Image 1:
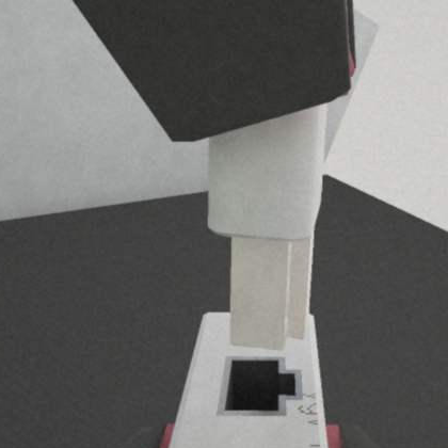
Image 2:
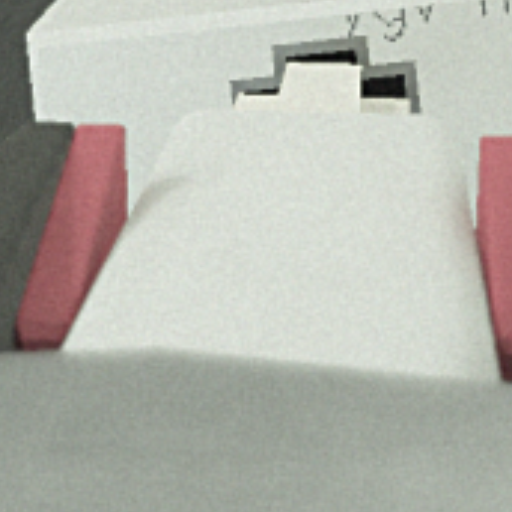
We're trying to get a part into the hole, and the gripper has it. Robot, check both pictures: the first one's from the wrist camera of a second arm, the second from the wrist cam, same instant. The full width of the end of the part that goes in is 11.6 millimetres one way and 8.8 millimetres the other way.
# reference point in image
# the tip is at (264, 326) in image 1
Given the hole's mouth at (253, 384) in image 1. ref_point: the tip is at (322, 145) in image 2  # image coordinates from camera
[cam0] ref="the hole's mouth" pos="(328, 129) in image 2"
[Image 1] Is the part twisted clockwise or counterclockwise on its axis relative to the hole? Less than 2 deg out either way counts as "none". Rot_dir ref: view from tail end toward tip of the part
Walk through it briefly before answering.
Across its tip, its midline runs from (230, 322) to (297, 329)
Matched to the hole, that would run from (230, 324) to (297, 327)
So it's rolled about 8° clockwise
Answer: Clockwise
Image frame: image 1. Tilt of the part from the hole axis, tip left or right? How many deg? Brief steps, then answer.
Tip at (264, 326)
20 mm back along its center line: (269, 177)
If it were straight, that would be at (263, 177)
The difference has a component of 6.1 px right
At about 8.35 px/mm, that's 6.1 / 8.35 = 0.7 mm
Its tail end leans asin(0.7 / 20) = 2° that way, so its tip points left
Answer: 2 deg left
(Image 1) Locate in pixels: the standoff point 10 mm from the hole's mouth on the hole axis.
(253, 317)
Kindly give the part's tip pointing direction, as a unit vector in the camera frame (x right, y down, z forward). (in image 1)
[-0.04, 0.95, 0.31]
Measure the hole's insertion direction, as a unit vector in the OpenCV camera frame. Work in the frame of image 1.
[-0.01, 0.95, 0.31]
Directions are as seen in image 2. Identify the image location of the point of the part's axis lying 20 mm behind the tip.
(309, 237)
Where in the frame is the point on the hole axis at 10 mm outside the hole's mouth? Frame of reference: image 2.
(324, 172)
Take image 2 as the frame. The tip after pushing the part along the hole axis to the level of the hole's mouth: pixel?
(326, 110)
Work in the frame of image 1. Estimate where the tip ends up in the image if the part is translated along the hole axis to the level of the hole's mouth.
(264, 383)
